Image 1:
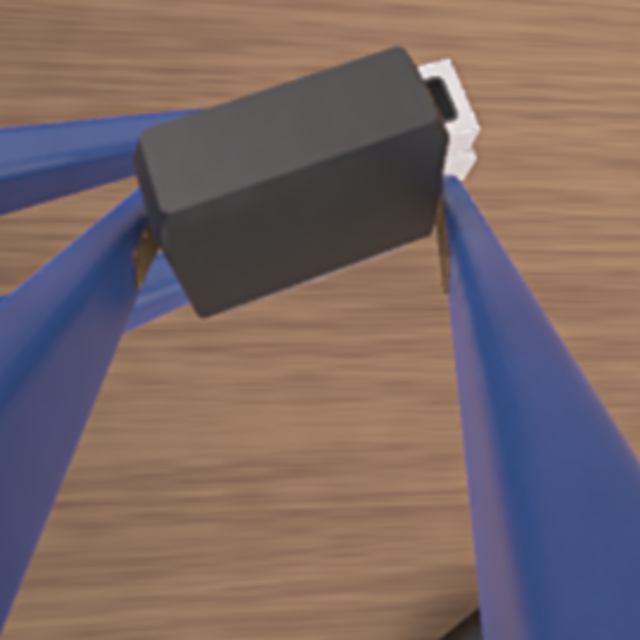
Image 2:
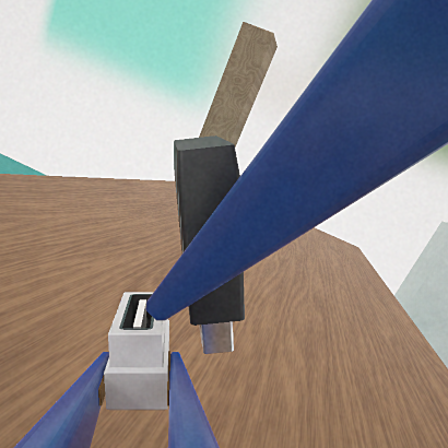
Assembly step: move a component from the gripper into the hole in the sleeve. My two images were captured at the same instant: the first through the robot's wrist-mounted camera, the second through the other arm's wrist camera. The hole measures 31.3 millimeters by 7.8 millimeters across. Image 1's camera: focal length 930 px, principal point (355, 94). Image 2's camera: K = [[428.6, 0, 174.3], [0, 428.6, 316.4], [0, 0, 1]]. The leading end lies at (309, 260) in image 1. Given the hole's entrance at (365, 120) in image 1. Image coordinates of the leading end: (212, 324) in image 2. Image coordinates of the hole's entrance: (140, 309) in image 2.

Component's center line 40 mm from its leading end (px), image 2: (201, 172)
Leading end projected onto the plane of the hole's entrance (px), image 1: (308, 263)
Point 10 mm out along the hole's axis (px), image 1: (372, 95)

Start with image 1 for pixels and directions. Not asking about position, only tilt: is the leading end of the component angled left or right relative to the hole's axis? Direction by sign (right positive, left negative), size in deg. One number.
+8

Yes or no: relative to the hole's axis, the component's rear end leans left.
Yes

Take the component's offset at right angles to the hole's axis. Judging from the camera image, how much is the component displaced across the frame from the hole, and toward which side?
2.4 mm toward the left
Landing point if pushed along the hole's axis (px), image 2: (212, 330)
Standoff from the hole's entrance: 1.8 mm
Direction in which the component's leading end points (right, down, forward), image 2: [0.10, 0.90, 0.43]

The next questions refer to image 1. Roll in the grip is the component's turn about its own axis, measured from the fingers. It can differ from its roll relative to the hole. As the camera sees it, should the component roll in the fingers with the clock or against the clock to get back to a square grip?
with the clock

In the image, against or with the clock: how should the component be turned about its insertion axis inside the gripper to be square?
with the clock
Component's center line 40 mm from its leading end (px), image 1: (292, 150)
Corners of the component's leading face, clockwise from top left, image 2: (195, 303), (219, 300), (234, 352), (203, 355)
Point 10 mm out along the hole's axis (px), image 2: (139, 278)
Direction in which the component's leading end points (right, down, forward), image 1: [0.01, 0.49, 0.87]

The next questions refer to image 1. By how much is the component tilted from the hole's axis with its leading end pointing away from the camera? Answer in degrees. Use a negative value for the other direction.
-2

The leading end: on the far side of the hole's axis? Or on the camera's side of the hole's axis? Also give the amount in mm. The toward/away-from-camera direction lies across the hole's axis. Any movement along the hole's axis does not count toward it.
Camera's side, 27.1 mm

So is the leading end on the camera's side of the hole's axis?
Yes
